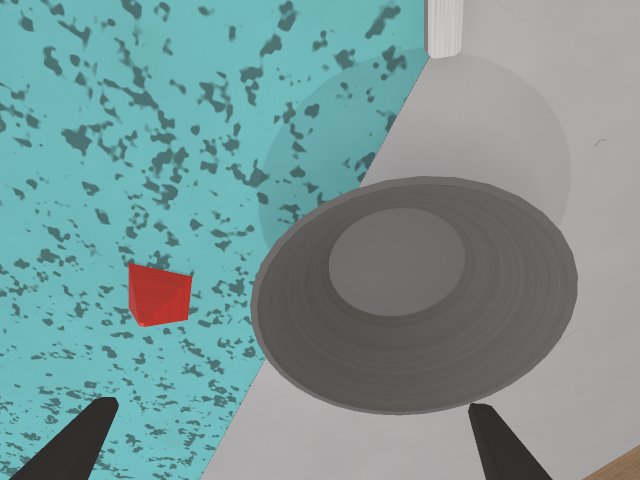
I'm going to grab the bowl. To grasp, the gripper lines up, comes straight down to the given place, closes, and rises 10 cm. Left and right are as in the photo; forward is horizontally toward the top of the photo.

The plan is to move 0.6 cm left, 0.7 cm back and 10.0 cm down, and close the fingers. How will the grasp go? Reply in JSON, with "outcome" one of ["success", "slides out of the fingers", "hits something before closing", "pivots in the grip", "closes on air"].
{"outcome": "pivots in the grip"}

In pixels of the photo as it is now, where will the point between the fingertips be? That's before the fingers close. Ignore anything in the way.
(298, 228)

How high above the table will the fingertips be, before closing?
3.3 cm
